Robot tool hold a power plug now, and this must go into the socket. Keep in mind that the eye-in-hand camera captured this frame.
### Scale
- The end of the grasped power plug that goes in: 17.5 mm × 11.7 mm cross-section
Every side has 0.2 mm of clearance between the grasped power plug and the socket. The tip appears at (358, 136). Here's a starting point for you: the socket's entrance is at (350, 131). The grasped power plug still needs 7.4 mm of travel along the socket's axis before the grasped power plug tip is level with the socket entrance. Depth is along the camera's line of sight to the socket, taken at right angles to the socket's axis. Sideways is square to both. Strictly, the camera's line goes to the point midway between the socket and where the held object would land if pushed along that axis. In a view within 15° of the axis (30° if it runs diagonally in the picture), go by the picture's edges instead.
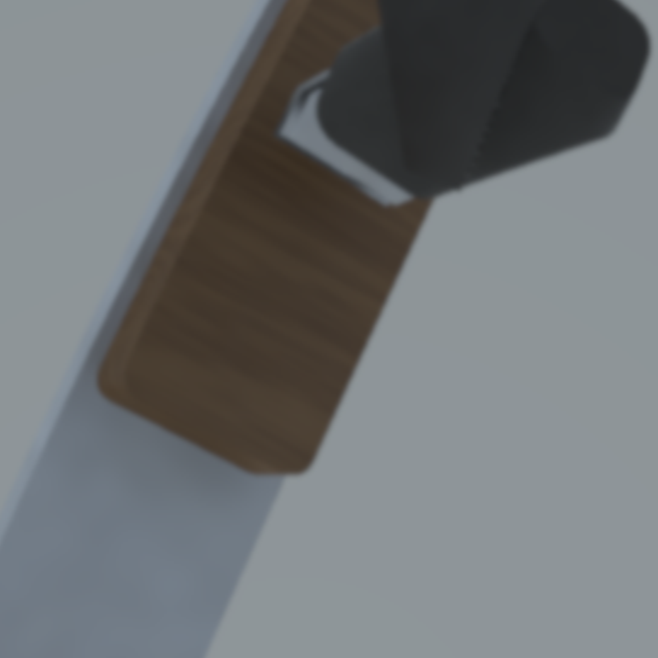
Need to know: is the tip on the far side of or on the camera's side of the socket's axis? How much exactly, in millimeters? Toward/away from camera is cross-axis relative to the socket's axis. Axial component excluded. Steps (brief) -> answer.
Tip at (358, 136), socket at (350, 131)
Gap along the axis ≈ 7.4 mm
Pushed straight in, it lands at (333, 147)
Its miss has a component of 22.2 px towards the camera
Scale that way ≈ 6.25 px/mm
Offset = 22.2 / 6.25 = 3.6 mm
Answer: Camera's side, 3.6 mm
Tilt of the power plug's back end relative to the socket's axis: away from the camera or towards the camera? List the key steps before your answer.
Tip at (358, 136)
30 mm back along its center line: (493, 74)
If it were straight, that would be at (478, 86)
The difference has a component of 19.3 px away from the camera
At about 6.94 px/mm, that's 19.3 / 6.94 = 2.8 mm
Its back end leans asin(2.8 / 30) = 5° that way, so its tip points towards the camera
Answer: Away
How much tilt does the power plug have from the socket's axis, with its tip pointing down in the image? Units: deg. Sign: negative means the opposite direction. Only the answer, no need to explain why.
+1
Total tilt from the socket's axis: 5°
